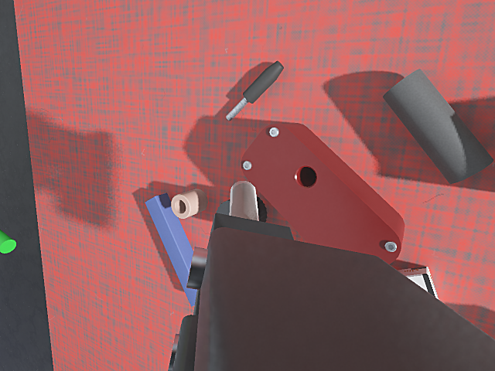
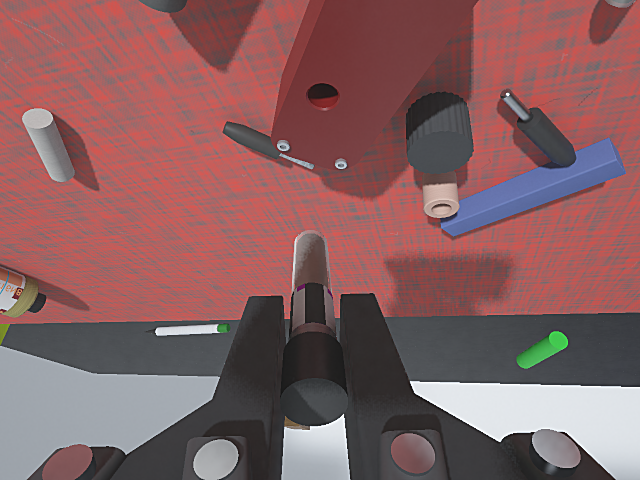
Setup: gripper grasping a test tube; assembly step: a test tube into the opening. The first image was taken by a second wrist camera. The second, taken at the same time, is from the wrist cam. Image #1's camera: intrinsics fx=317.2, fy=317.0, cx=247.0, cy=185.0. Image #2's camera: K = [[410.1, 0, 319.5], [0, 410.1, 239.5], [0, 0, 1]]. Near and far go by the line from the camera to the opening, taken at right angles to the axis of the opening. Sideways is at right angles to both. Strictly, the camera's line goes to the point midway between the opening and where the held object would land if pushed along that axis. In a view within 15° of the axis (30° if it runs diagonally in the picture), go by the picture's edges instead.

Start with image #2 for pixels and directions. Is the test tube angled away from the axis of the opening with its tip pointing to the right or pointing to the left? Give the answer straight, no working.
left
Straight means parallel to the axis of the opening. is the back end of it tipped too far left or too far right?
right
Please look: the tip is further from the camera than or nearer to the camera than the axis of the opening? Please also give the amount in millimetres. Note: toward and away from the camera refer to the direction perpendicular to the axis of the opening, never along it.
further, 7.1 mm
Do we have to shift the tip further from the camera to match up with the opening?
no
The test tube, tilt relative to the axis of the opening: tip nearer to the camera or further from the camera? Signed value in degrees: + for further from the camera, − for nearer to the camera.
33.7
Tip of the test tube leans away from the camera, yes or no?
Yes
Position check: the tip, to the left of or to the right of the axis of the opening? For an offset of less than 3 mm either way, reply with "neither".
neither
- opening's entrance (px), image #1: (305, 177)
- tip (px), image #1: (243, 190)
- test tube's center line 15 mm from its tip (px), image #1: (243, 214)
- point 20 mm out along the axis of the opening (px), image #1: (290, 184)
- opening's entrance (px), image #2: (322, 97)
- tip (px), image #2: (310, 243)
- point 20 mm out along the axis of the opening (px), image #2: (317, 147)
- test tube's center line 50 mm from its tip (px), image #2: (313, 393)
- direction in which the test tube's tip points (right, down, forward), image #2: [-0.03, -0.46, 0.89]
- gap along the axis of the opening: 46.8 mm
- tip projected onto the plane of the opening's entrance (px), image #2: (323, 115)
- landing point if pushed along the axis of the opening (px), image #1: (291, 171)
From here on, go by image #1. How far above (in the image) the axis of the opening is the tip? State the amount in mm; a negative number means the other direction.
5.0
